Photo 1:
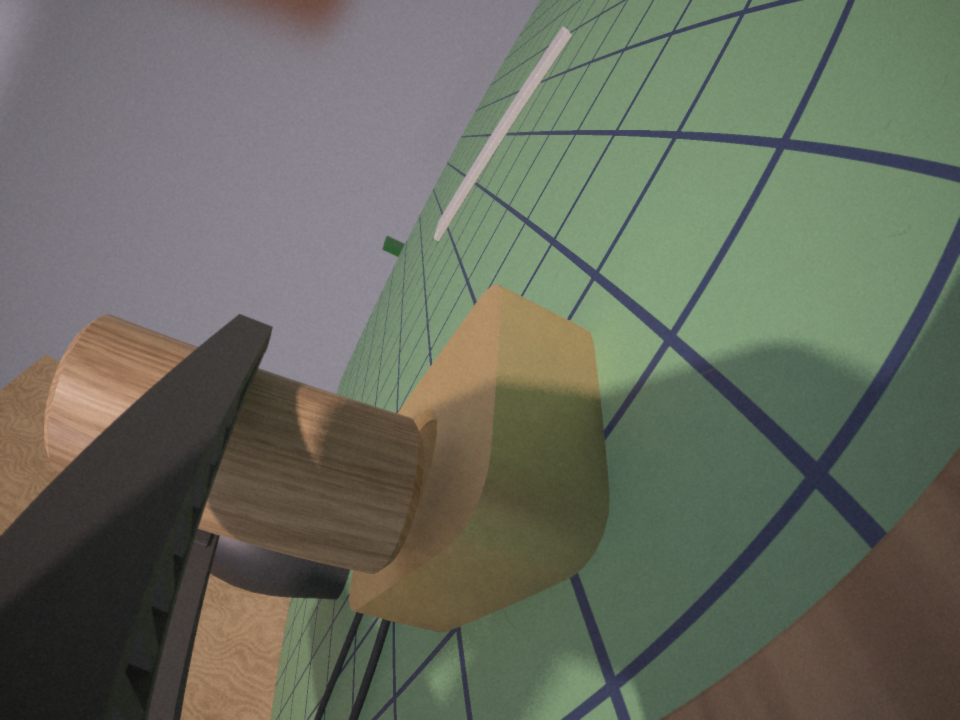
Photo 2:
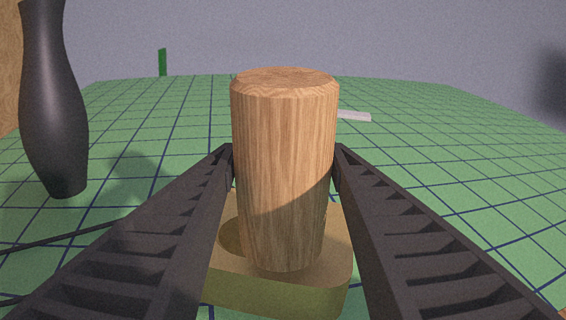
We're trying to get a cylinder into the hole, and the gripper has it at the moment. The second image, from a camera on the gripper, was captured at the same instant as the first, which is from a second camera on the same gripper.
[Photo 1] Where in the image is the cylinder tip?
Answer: (396, 497)
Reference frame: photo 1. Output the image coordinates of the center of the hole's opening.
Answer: (402, 481)
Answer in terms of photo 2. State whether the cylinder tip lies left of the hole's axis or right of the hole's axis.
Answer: Right
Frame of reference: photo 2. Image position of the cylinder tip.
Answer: (281, 245)
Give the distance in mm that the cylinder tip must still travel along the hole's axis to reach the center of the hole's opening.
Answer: 5 mm
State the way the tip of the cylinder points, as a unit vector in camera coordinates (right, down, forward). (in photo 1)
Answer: [0.88, 0.32, 0.34]
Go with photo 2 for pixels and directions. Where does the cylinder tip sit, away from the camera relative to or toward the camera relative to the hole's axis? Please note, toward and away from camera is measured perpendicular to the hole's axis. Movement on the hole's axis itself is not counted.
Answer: Toward
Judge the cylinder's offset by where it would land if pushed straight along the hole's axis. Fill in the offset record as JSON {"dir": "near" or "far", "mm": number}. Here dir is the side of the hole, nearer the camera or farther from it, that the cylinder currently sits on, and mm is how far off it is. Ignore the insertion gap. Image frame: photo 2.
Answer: {"dir": "near", "mm": 15}
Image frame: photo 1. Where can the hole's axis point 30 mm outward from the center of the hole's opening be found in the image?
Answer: (280, 434)
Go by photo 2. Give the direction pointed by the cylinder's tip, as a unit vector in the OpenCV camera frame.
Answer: [-0.01, 0.88, 0.48]
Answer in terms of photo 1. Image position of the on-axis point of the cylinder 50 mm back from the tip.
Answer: (146, 419)
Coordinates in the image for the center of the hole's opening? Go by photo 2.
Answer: (255, 230)
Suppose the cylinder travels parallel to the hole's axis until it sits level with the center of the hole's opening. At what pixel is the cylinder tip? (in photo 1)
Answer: (419, 504)
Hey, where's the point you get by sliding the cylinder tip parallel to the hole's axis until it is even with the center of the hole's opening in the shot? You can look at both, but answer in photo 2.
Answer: (281, 254)
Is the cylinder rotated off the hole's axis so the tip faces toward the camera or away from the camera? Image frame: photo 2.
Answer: Away
